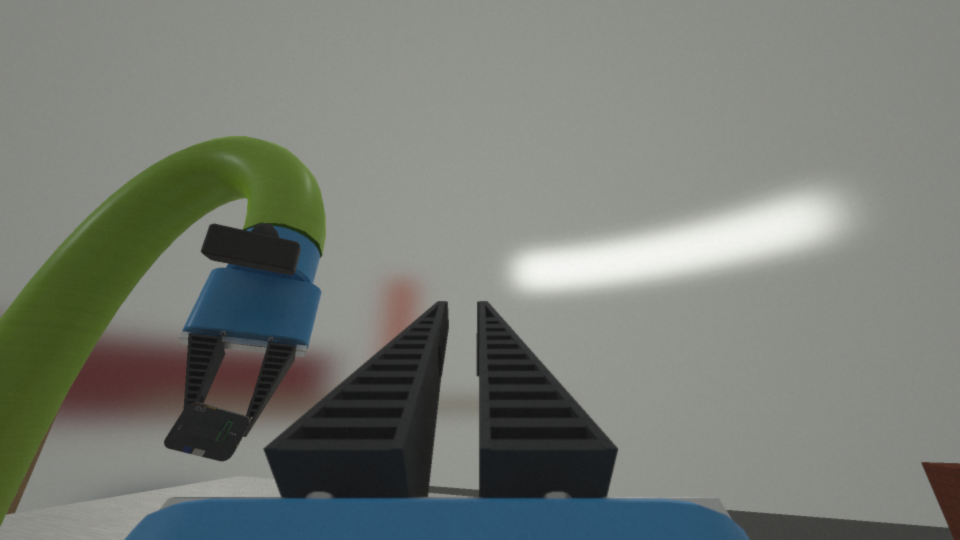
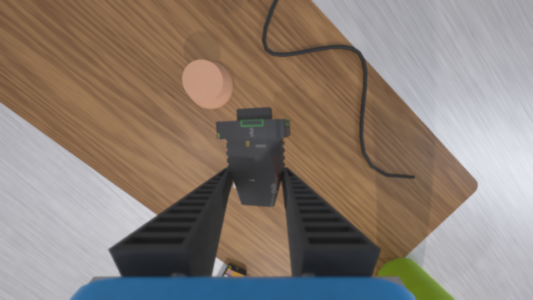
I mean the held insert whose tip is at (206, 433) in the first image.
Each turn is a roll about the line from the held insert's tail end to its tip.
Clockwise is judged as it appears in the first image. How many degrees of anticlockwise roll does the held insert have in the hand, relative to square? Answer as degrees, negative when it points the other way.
-14

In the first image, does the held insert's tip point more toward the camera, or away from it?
toward
